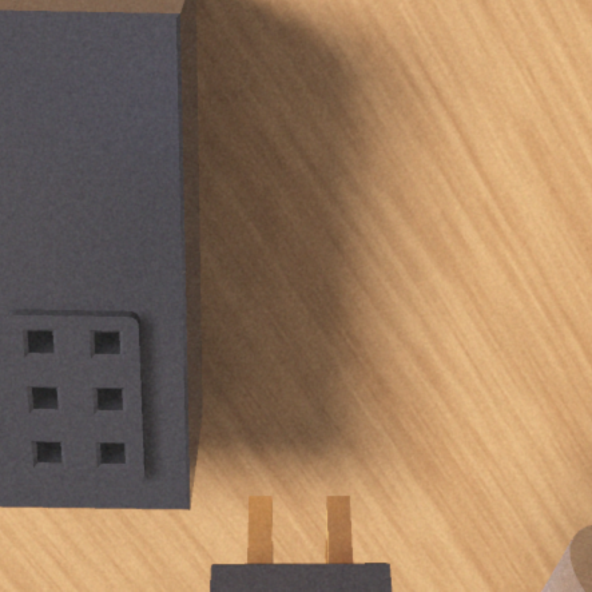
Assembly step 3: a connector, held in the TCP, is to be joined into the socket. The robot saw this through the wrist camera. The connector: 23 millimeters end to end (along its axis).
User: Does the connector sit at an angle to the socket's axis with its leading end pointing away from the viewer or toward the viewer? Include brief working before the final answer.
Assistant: If it were straight, the connector would be seen about 39° from end-on
It's seen about 56° from end-on
Its back end leans 56 - 39 = 17° away from the viewer, so its leading end points toward the viewer
Answer: toward
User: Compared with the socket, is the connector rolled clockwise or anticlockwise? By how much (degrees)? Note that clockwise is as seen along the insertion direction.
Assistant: 1° anticlockwise
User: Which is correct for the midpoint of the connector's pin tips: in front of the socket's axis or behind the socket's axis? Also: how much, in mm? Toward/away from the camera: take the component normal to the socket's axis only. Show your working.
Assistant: Leading end at [299, 547], socket at [77, 401]
Gap along the axis ≈ 21.9 mm
Pushed straight in, it lands at [298, 431]
Its miss has a component of 0.8 px away from the viewer
Scale that way ≈ 6.82 px/mm
Offset = 0.8 / 6.82 = 0.1 mm
Answer: 0.1 mm behind
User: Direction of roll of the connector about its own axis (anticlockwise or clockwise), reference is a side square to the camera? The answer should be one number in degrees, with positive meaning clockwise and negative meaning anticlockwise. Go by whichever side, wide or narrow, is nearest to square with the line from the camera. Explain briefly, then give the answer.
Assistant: Across its leading end, its midline runs from [250, 547] to [347, 547]
Square to the camera, that would run from [250, 547] to [347, 546]
So it's rolled about 1° clockwise
Answer: +1
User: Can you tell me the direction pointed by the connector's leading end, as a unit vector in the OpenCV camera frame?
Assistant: [-0.01, -0.65, 0.76]
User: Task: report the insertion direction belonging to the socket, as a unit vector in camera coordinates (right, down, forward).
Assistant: [0.00, -0.41, 0.91]
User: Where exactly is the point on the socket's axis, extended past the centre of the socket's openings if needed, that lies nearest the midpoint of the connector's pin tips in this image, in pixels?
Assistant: [43, 514]
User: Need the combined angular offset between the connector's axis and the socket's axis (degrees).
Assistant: 17
